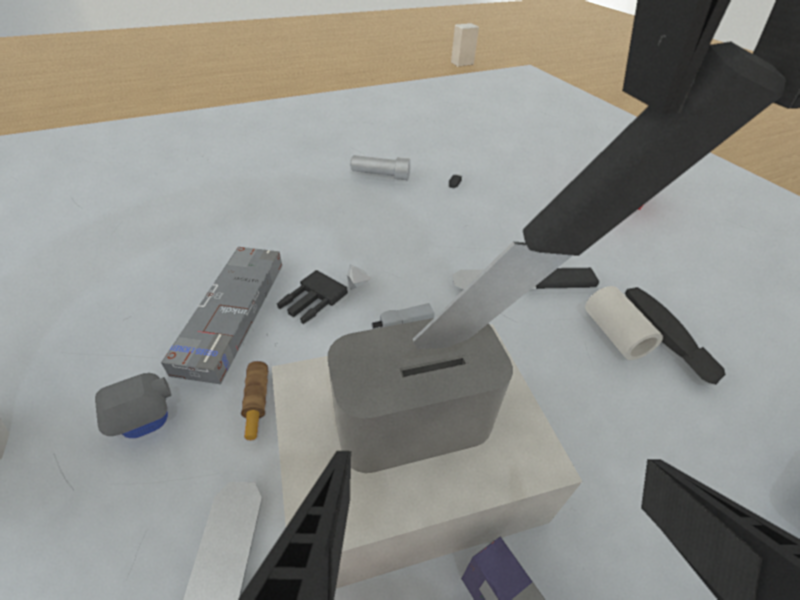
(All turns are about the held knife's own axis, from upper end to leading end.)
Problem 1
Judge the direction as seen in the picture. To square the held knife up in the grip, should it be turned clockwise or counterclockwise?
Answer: Clockwise

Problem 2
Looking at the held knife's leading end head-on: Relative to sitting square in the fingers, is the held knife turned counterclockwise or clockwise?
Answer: Clockwise

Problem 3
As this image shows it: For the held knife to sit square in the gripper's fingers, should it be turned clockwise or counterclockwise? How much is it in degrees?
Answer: 6° clockwise
